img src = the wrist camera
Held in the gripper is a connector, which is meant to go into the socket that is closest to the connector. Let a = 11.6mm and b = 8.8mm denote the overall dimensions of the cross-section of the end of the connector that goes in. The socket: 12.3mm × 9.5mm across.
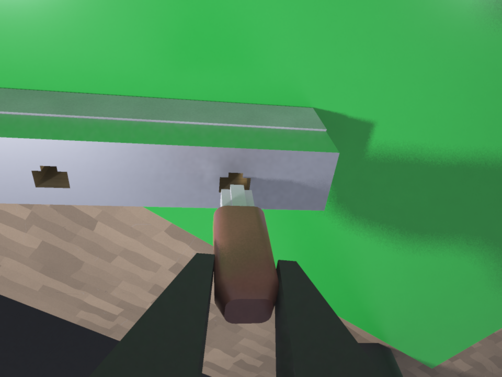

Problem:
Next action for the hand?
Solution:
It's lined up and straight, so slide it straight in.
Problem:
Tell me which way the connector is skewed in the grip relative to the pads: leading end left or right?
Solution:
Left
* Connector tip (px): [235, 196]
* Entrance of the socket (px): [234, 185]
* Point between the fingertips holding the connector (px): [245, 265]
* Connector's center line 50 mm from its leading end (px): [247, 301]
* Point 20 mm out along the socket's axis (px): [238, 216]
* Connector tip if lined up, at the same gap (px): [236, 195]
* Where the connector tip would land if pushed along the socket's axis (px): [234, 185]
